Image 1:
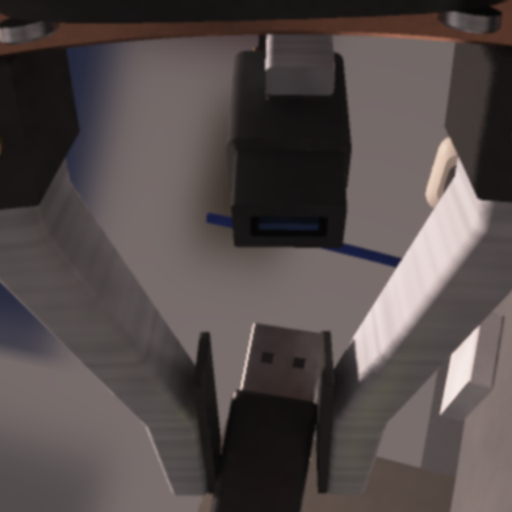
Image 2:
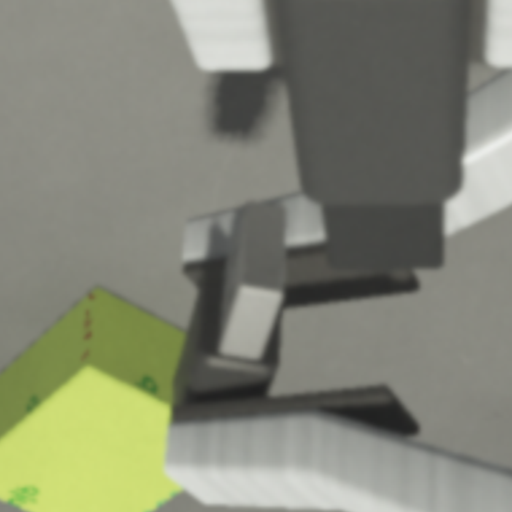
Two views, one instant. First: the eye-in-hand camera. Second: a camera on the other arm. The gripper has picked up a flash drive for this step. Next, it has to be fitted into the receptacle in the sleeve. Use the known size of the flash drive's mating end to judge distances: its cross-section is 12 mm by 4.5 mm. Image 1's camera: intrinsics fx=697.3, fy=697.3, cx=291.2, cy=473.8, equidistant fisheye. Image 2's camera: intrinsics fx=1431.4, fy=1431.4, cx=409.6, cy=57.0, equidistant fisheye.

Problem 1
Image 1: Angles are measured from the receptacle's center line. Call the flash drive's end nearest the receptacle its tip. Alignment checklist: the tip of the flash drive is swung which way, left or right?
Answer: right

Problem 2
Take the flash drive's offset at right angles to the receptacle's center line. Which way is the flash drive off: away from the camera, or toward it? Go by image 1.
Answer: away

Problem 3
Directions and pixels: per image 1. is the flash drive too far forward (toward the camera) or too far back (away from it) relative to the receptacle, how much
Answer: too far back, 12.8 mm

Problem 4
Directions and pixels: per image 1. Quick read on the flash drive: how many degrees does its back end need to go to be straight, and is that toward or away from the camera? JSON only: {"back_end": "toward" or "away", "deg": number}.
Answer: {"back_end": "toward", "deg": 17}
